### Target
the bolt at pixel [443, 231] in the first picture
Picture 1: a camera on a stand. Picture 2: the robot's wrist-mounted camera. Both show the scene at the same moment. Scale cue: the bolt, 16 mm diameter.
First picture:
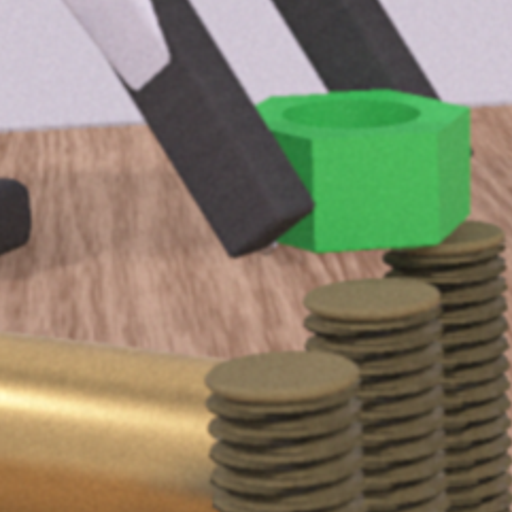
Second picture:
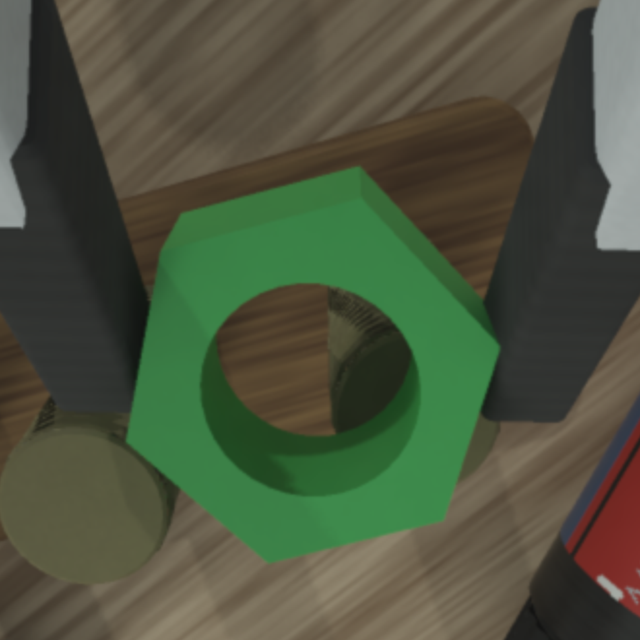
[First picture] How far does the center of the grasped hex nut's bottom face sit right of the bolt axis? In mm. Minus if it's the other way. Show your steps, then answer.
Leading end at (353, 223), bolt at (443, 231)
Gap along the axis ≈ 2.2 mm
Pushed straight on, it lands at (354, 241)
Its miss has a component of 89.2 px left
Scale that way ≈ 8.14 px/mm
Offset = 89.2 / 8.14 = 11.0 mm
Final answer: -11.0
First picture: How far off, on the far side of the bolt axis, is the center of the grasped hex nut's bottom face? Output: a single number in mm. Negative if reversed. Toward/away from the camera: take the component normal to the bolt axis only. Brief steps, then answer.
The first picture: leading end at (353, 223), bolt at (443, 231)
The second picture: leading end at (315, 342), bolt at (417, 417)
Let g be the gap along the axis, d the offset away from the first picture's camera, and s the offset to the right in the first picture
s ≈ -10.9 mm
In the first picture it looks 1.3 mm out along the axis: 0.98 g + 0.21 d = 1.3
In the second picture it looks -7.1 mm across the axis (right is positive): 0.95 d + 0.31 s = -7.1
Solving: g = 2.2 mm, d = -3.9 mm
Final answer: -3.9
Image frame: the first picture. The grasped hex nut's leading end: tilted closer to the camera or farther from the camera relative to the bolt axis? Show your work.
If it were straight, the grasped hex nut would be seen about 78° from end-on
It's seen about 76° from end-on
Its rear end leans 78 - 76 = 2° closer to the camera, so its leading end points farther from the camera
Final answer: Farther
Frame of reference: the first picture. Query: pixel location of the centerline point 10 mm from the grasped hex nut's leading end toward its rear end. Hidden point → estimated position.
(352, 143)
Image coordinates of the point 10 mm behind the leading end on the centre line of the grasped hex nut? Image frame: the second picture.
(312, 379)
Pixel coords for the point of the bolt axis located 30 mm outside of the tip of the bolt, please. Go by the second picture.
(448, 546)
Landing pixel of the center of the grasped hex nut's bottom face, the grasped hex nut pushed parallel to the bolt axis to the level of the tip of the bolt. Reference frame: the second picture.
(315, 336)
